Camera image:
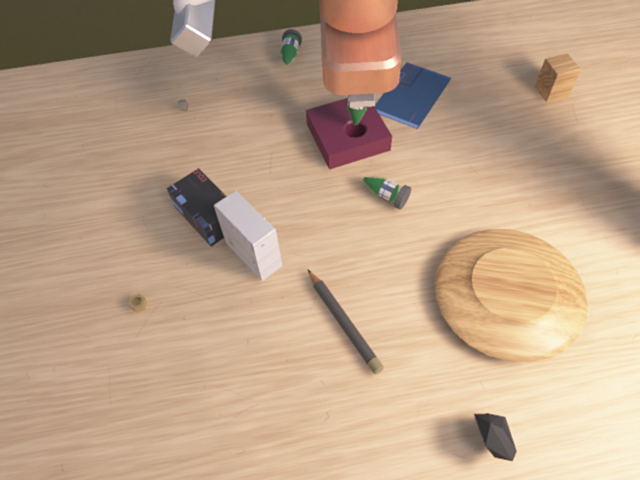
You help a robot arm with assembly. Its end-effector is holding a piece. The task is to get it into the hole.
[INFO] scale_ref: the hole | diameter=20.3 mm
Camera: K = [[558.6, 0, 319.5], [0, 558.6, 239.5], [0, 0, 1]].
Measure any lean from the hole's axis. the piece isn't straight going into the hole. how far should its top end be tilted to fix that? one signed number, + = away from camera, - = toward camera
-12°
